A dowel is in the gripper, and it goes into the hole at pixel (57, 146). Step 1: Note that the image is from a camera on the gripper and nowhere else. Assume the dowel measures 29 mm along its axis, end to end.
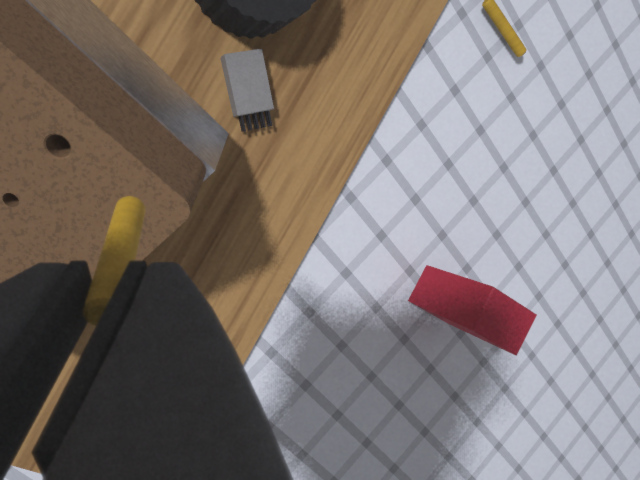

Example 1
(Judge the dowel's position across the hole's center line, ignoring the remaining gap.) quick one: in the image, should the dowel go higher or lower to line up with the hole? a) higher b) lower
b
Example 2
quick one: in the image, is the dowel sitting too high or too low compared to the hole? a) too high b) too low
a
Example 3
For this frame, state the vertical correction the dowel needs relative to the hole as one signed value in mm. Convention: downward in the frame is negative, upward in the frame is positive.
-1 mm
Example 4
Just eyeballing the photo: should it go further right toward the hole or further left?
It should go further left.
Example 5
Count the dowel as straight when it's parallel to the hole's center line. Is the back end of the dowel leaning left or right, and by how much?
Right, 9.5°
